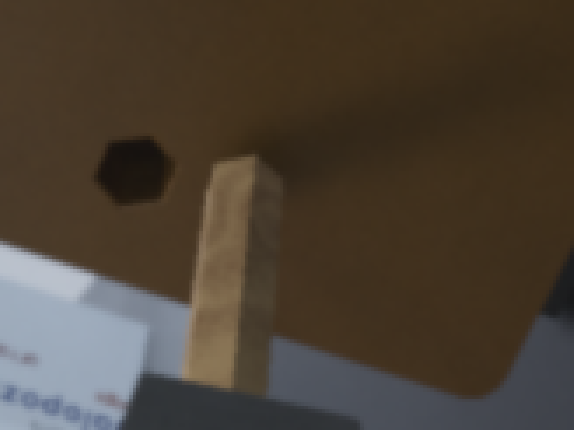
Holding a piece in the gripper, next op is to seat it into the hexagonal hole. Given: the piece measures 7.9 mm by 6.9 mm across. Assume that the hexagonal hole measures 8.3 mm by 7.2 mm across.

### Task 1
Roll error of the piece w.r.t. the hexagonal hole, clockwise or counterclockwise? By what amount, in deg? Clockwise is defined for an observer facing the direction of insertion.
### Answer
Counterclockwise, 8°
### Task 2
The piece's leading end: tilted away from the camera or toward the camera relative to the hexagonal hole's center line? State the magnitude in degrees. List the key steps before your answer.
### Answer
If it were straight, the piece would be seen about 26° from end-on
It's seen about 37° from end-on
Its back end leans 37 - 26 = 11° away from the camera, so its leading end points toward the camera
Answer: Toward, 11°
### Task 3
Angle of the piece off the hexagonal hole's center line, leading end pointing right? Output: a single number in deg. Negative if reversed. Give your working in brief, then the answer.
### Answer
Leading end at (245, 185)
20 mm back along its center line: (230, 323)
If it were straight, that would be at (251, 288)
The difference has a component of 19.7 px left
At about 11.35 px/mm, that's 19.7 / 11.35 = 1.7 mm
Its back end leans asin(1.7 / 20) = 5° that way, so its leading end points right
Answer: 5
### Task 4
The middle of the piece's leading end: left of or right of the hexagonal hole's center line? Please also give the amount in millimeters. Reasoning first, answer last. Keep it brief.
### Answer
Leading end at (245, 185), hexagonal hole at (136, 172)
Gap along the axis ≈ 1.8 mm
Pushed straight in, it lands at (245, 177)
Its miss has a component of 108.9 px right
Scale that way ≈ 10.0 px/mm
Offset = 108.9 / 10.0 = 10.9 mm
Answer: Right, 10.9 mm
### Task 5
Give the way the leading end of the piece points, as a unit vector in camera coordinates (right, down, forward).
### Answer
[0.00, -0.42, 0.91]
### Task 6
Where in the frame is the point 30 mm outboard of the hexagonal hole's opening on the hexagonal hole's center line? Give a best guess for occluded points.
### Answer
(121, 335)
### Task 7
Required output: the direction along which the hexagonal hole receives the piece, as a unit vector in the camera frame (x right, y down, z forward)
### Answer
[-0.10, -0.25, 0.96]
